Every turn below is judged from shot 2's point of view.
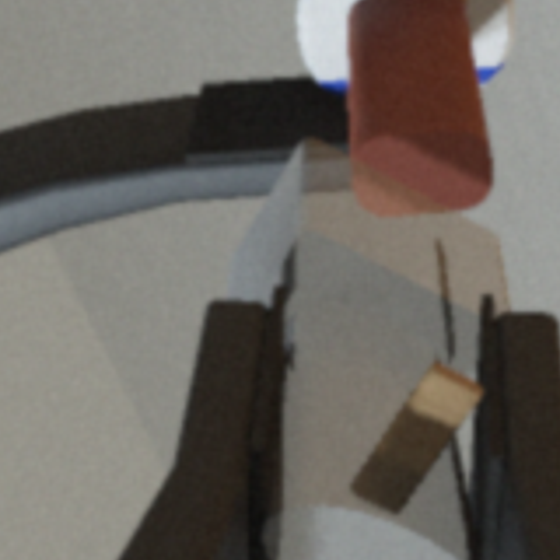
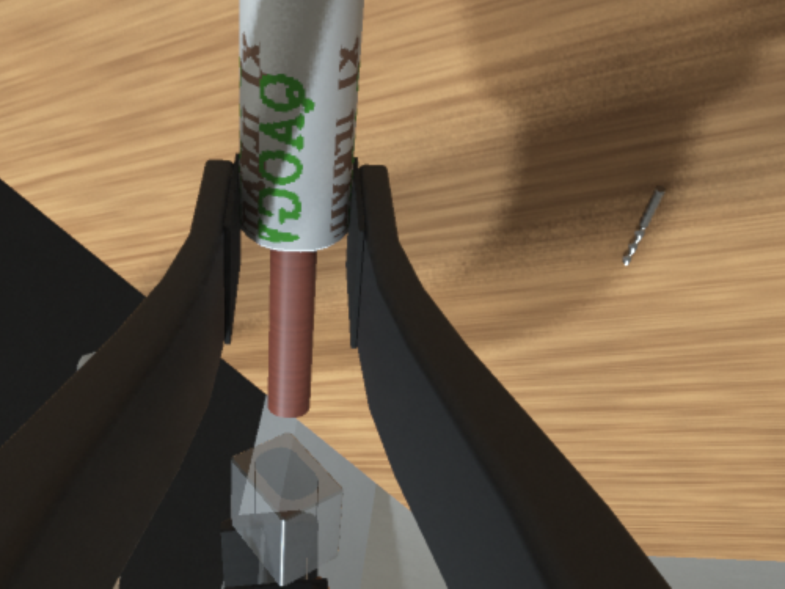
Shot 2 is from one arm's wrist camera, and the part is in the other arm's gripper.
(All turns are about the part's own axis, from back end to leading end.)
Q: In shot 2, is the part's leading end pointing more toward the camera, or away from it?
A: toward
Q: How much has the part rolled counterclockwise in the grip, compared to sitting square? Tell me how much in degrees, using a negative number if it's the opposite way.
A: 28
